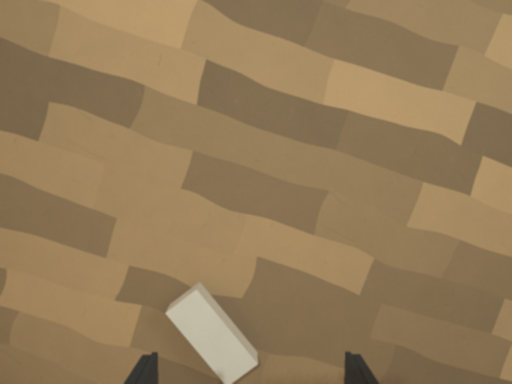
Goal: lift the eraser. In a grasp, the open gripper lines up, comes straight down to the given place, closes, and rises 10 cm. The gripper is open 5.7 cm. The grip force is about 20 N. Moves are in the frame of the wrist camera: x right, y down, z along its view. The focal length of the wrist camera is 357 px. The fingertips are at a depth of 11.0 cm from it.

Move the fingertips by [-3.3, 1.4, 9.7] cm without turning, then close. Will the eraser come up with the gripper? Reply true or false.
true
